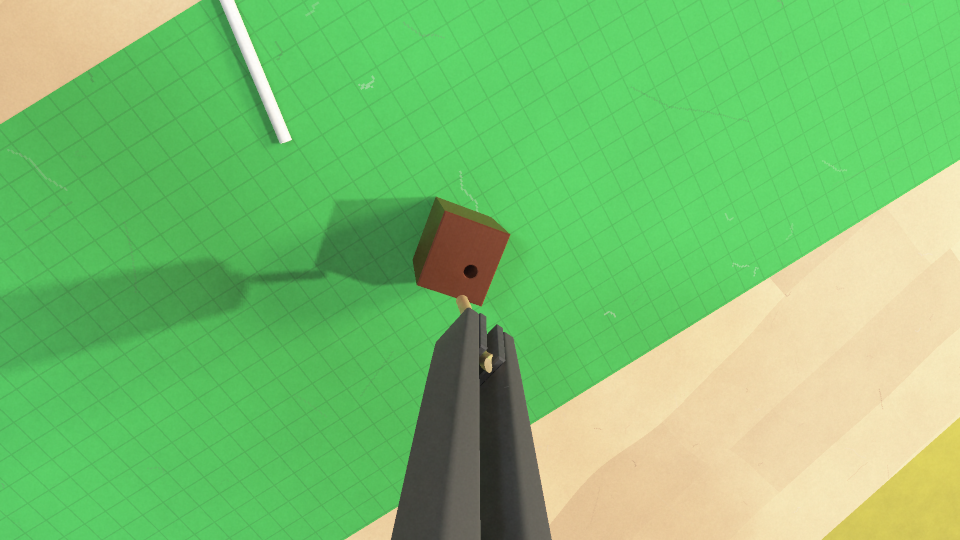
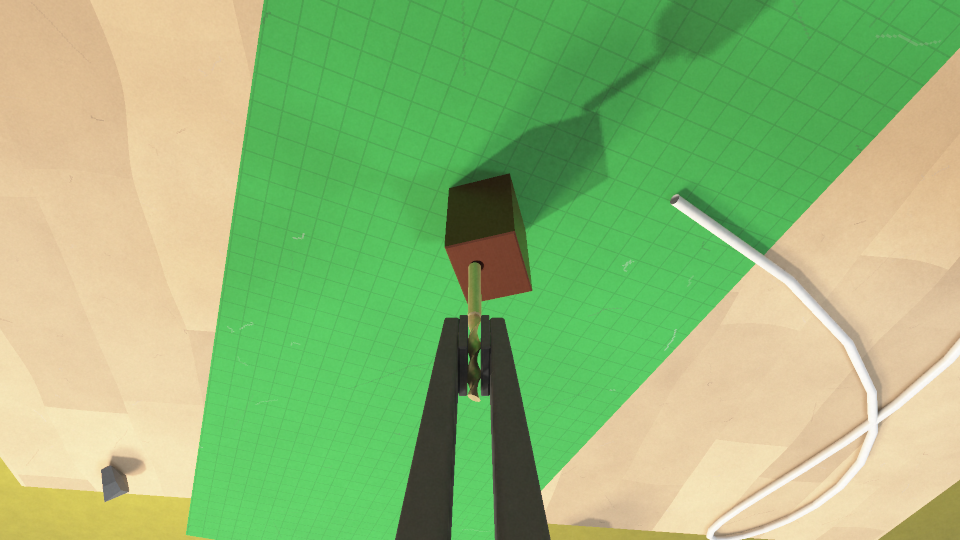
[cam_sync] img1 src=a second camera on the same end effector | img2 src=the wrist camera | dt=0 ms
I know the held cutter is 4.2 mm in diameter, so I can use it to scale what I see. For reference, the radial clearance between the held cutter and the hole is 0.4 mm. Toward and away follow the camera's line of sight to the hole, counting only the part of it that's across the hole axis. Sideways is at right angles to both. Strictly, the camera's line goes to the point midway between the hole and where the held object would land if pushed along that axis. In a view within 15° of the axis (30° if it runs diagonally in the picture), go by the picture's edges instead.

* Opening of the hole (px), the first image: [470, 271]
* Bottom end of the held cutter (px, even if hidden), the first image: [461, 300]
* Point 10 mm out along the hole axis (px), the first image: [474, 279]
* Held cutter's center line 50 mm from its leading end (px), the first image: [485, 357]
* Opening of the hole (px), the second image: [477, 266]
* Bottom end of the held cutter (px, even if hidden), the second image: [474, 266]
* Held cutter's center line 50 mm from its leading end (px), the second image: [474, 383]
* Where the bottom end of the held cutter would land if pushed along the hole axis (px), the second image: [475, 247]
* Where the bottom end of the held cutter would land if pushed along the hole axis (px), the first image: [458, 291]
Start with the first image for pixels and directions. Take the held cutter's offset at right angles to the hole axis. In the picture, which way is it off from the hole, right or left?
left
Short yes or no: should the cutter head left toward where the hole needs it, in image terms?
No
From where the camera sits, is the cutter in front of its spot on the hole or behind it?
behind
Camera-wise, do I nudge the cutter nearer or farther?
nearer
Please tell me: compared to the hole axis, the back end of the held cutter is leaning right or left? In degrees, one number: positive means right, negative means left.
0
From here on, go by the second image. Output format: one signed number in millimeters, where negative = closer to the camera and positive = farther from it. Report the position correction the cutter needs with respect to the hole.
8.7
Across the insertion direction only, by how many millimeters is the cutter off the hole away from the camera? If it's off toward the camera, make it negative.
-8.7 mm
